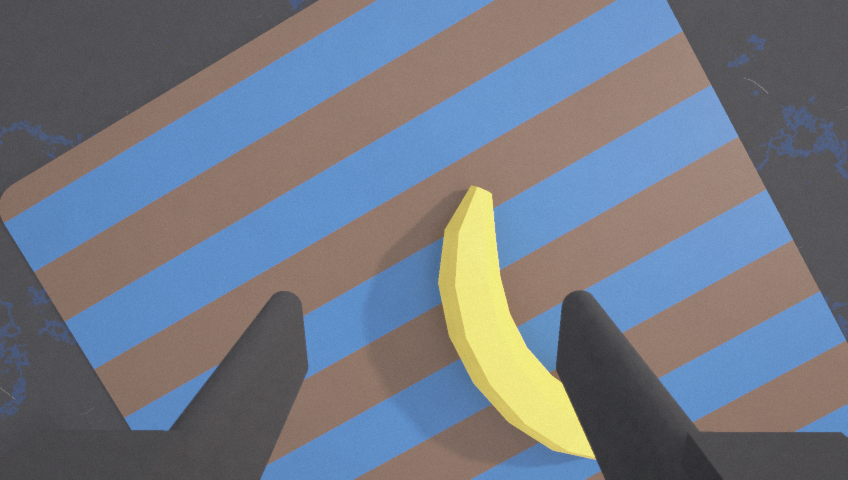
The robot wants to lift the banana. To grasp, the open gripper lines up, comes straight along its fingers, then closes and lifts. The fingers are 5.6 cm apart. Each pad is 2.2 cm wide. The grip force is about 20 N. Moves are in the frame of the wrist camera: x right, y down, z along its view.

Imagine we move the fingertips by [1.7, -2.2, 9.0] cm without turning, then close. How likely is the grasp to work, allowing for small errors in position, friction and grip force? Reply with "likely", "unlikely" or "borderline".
borderline

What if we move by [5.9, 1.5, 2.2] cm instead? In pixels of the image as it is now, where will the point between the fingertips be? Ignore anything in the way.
[647, 372]

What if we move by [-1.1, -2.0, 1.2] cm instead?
[386, 241]

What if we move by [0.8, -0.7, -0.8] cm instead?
[471, 308]
